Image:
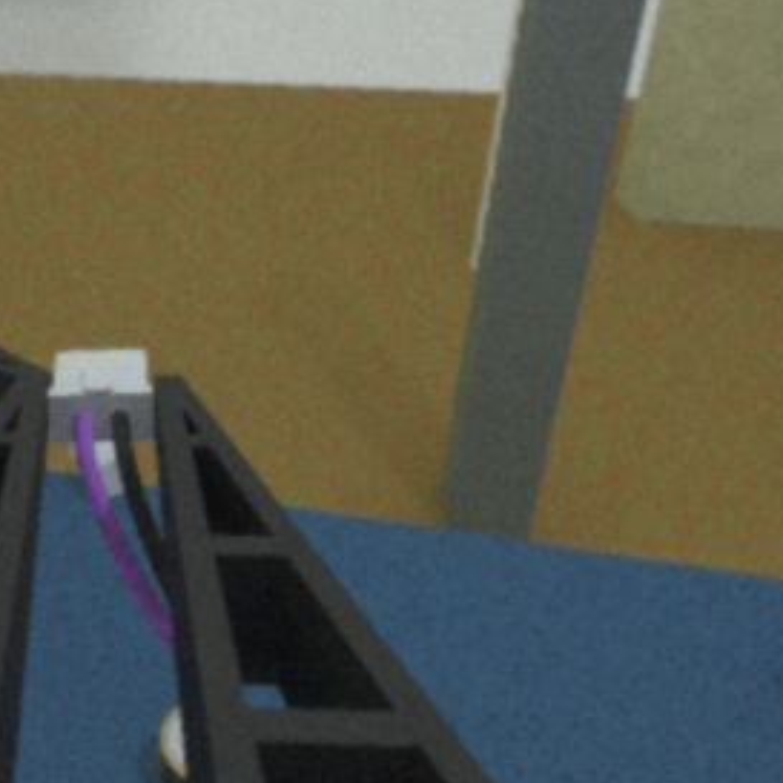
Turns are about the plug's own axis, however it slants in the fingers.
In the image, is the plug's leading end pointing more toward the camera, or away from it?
Away
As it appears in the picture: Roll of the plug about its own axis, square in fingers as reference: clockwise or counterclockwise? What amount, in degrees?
Counterclockwise, 3°
